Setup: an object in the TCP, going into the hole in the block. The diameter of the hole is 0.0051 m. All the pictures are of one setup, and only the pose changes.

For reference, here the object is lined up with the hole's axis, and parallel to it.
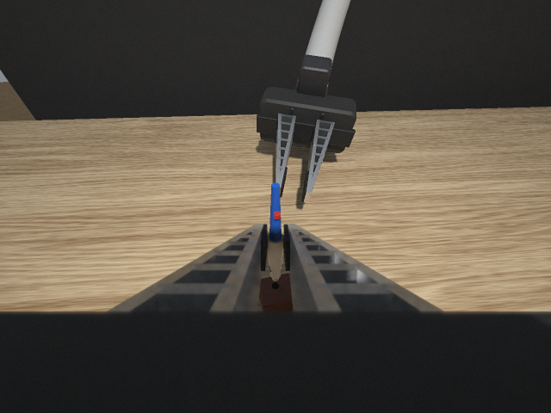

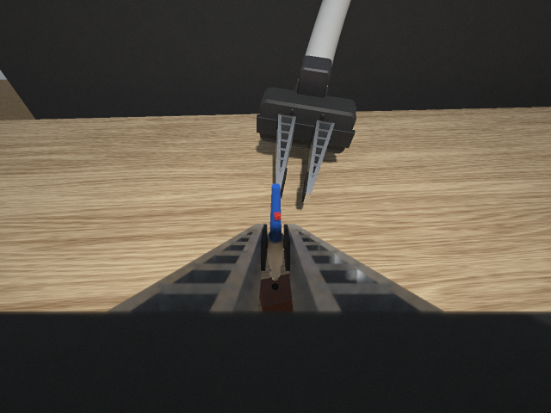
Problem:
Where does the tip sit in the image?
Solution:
(275, 277)
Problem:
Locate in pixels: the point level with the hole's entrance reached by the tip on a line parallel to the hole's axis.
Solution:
(275, 286)

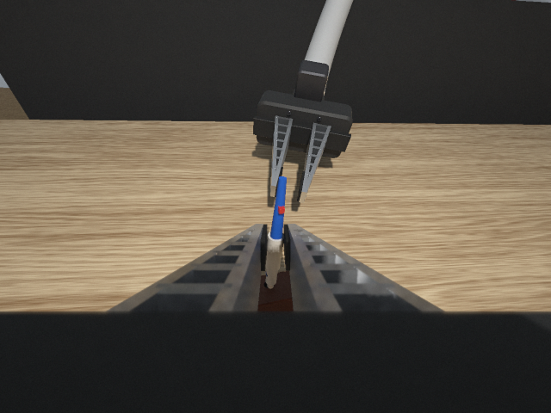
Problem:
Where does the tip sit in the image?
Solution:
(270, 285)
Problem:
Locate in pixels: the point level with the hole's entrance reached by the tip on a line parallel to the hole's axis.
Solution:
(270, 288)

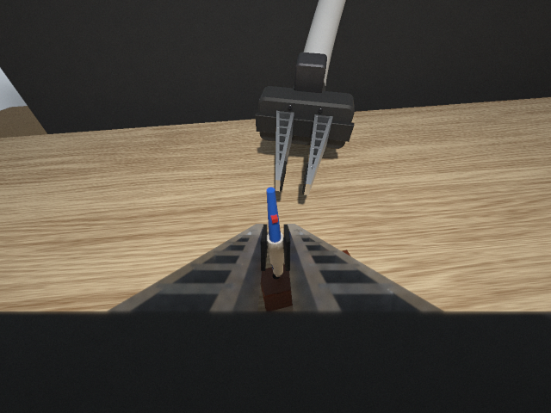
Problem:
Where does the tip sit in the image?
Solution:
(278, 274)
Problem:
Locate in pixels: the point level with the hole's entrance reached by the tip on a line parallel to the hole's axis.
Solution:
(278, 275)

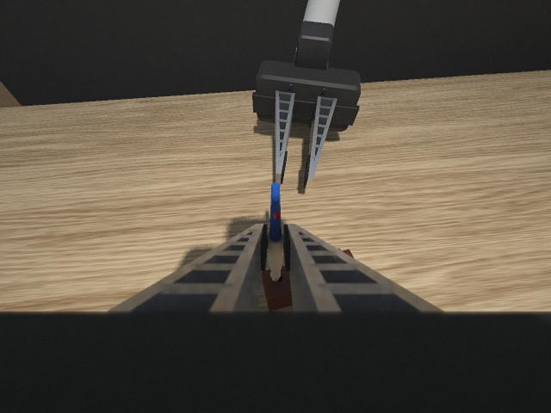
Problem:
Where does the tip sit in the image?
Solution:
(275, 278)
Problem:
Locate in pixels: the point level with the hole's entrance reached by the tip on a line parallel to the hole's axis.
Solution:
(275, 280)

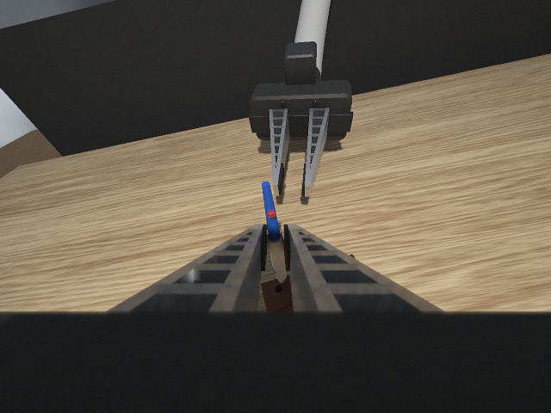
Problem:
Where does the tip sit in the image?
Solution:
(282, 280)
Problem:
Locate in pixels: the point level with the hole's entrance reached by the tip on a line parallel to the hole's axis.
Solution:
(282, 282)

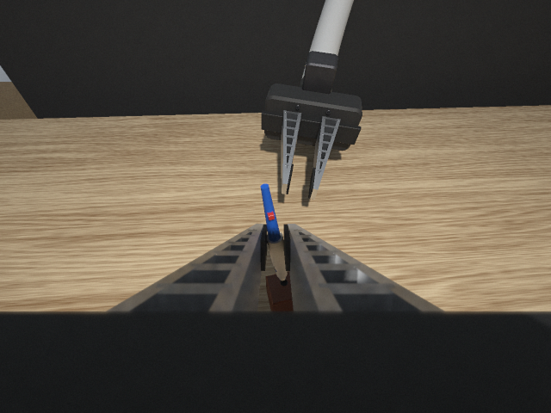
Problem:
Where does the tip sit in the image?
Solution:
(282, 277)
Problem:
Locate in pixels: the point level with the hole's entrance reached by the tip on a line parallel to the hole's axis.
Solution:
(282, 283)
